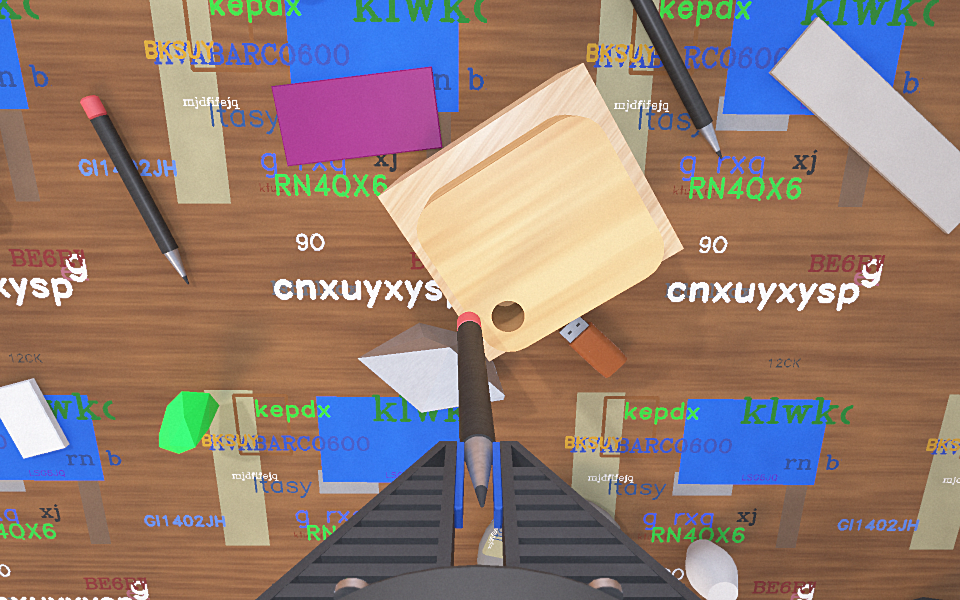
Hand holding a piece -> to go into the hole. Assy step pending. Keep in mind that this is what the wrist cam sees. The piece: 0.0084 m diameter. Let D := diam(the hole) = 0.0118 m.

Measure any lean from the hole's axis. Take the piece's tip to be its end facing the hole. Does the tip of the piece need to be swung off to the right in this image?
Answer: Yes.
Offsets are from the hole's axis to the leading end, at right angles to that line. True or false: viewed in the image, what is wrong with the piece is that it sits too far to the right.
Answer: False
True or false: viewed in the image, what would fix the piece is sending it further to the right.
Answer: True
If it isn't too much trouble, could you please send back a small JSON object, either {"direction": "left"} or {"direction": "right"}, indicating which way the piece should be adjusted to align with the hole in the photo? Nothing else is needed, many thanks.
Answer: {"direction": "right"}
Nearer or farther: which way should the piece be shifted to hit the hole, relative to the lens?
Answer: Nearer
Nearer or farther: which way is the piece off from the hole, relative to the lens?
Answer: Farther
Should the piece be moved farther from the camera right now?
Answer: No
